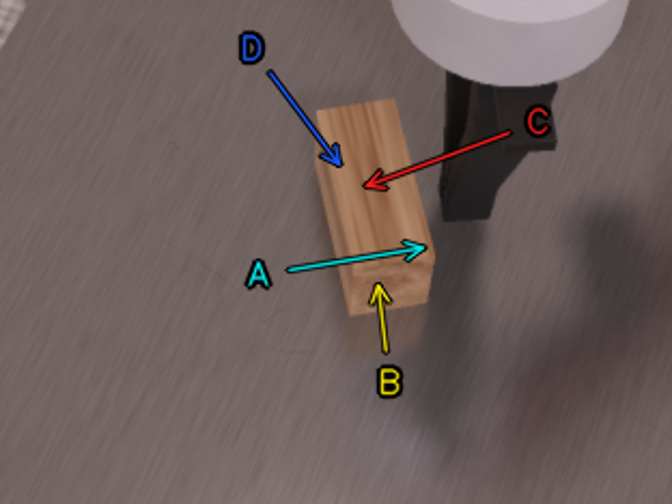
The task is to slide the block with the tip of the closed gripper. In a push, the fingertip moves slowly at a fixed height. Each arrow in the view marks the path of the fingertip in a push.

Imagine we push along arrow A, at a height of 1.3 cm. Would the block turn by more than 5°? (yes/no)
yes
